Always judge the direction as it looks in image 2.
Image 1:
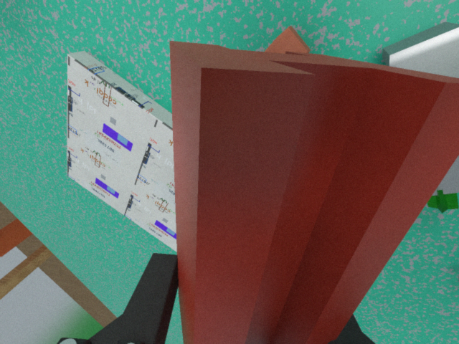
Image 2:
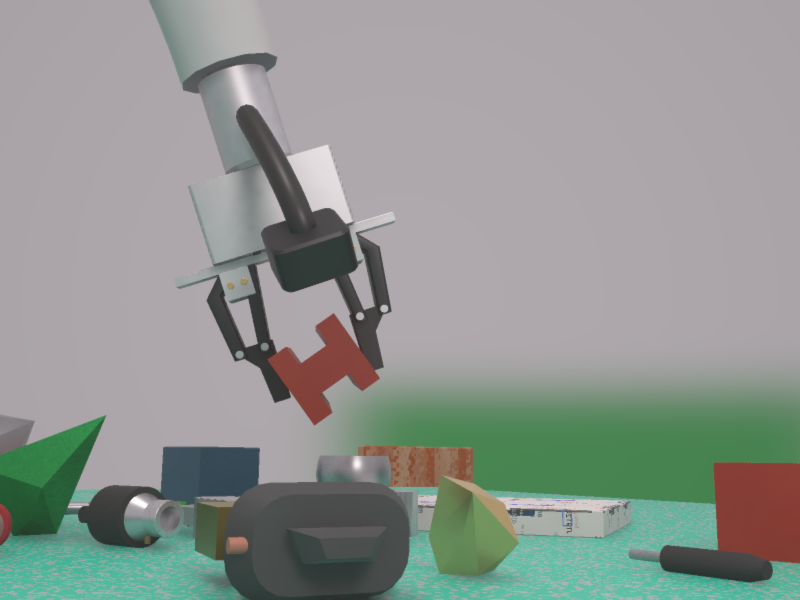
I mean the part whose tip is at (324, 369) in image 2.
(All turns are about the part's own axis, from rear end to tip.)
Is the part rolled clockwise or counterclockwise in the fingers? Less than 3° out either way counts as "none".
Counterclockwise
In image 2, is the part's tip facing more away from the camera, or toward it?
Toward
